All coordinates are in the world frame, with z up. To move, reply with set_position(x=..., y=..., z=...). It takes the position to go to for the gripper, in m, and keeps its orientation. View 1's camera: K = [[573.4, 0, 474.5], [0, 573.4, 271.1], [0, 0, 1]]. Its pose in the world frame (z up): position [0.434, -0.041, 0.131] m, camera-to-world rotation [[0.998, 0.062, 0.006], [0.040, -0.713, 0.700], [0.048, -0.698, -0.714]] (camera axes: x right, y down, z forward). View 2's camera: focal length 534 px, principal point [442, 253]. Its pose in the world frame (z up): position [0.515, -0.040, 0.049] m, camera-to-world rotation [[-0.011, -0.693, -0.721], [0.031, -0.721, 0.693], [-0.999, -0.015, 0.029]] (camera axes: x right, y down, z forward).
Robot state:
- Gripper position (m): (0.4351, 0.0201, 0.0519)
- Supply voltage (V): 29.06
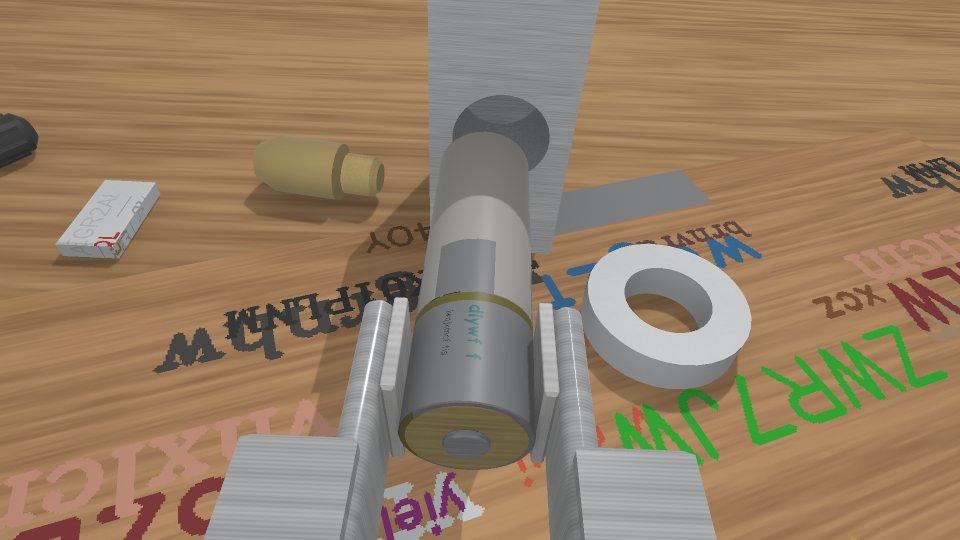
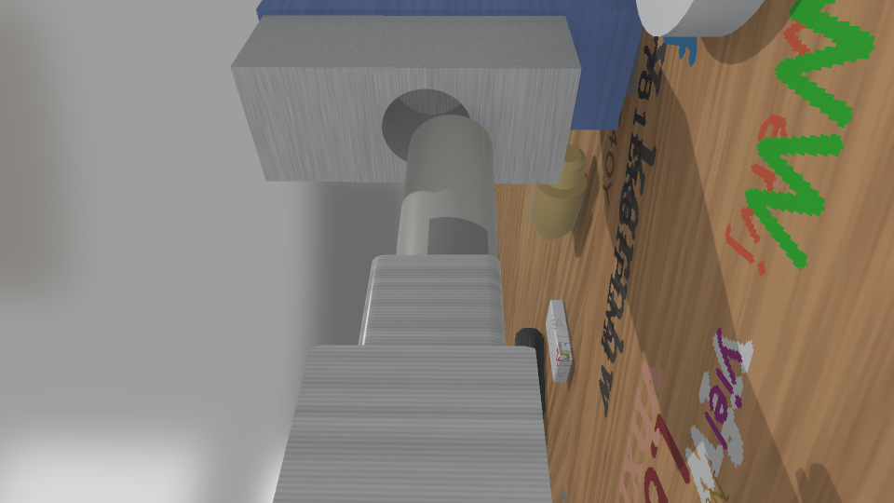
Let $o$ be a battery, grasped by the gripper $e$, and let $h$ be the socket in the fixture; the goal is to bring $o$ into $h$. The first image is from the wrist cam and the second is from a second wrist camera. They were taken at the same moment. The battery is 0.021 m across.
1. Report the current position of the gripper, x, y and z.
(0.4351, 0.0201, 0.0519)
